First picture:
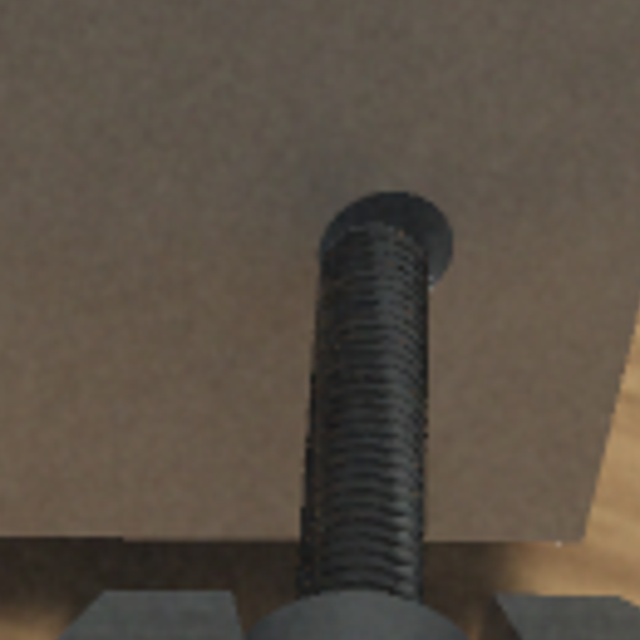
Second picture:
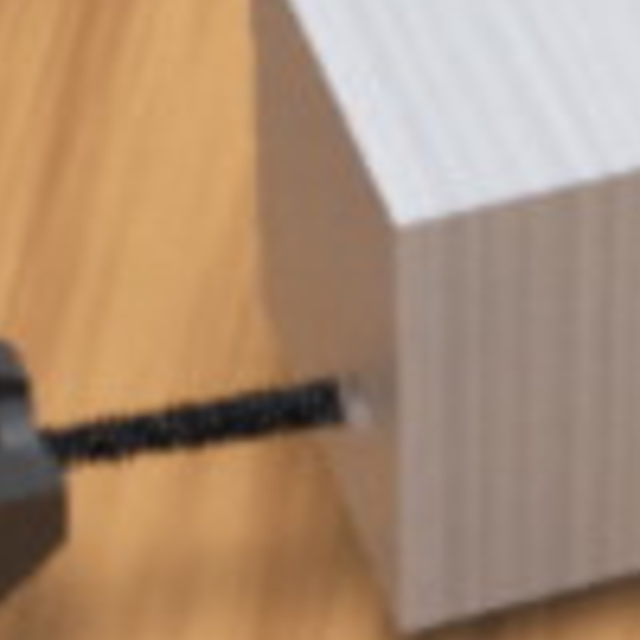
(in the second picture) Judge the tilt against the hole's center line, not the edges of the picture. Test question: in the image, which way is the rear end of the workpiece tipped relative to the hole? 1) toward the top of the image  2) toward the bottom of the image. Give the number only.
1

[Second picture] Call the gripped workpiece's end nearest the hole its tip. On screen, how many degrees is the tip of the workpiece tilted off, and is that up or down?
4°, down

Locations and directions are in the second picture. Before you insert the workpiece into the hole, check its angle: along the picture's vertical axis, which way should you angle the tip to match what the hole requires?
Up

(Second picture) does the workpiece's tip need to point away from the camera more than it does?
yes

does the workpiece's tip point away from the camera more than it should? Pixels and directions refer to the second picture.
no
